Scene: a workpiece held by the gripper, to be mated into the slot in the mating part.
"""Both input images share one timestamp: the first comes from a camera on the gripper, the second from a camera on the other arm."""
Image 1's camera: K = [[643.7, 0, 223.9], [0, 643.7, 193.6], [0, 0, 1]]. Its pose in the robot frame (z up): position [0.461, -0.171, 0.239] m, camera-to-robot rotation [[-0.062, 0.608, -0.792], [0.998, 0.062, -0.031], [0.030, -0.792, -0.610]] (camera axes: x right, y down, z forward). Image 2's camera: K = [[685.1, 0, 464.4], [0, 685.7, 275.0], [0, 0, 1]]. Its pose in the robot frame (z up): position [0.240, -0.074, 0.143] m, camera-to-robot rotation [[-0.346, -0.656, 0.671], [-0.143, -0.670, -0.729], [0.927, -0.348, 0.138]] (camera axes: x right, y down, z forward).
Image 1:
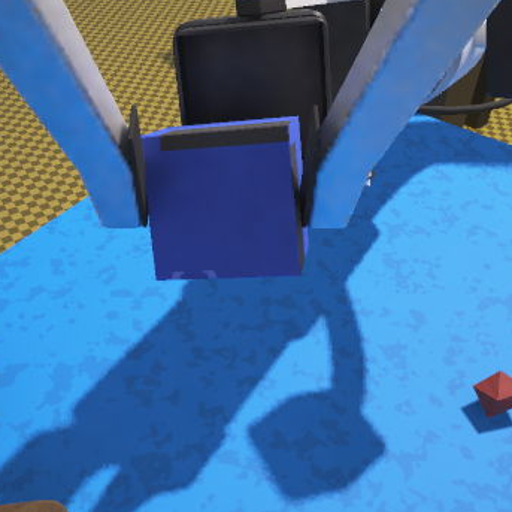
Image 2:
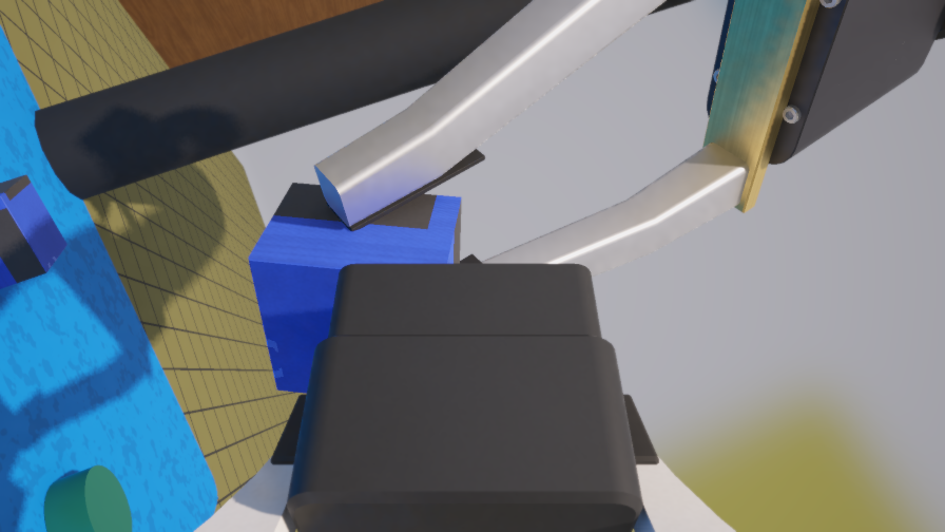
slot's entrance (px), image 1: (254,102)
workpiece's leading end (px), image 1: (238,186)
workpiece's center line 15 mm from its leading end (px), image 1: (227,197)
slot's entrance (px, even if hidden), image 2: (464,339)
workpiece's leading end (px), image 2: (352,339)
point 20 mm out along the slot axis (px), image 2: (464,257)
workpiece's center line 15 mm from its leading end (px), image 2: (370,288)
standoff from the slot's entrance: 4.5 mm
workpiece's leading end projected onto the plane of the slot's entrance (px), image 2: (349,359)
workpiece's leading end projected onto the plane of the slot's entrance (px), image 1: (239,181)
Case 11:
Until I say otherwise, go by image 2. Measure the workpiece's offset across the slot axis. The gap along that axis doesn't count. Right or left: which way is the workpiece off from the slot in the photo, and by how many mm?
Left, 20.2 mm
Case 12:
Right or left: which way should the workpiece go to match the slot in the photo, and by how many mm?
Right, 20.2 mm
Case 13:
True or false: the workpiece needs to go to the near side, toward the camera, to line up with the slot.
True
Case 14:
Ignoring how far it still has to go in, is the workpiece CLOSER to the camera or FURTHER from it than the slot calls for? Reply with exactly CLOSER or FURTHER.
FURTHER
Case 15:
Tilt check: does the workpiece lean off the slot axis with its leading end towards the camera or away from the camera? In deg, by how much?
7° towards
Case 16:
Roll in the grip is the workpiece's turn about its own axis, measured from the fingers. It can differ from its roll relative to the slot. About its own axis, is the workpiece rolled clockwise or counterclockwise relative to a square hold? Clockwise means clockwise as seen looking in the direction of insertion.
counterclockwise
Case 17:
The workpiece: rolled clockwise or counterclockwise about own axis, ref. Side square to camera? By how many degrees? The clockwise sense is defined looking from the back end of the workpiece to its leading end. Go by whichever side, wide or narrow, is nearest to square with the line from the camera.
18° clockwise
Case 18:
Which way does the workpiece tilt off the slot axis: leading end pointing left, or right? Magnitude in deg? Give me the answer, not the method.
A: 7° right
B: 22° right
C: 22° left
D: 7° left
D
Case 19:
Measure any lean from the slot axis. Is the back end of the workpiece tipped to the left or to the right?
right
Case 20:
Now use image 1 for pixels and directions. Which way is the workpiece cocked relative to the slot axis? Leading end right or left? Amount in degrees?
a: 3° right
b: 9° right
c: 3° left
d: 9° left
b
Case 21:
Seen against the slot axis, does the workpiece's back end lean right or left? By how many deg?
9° left
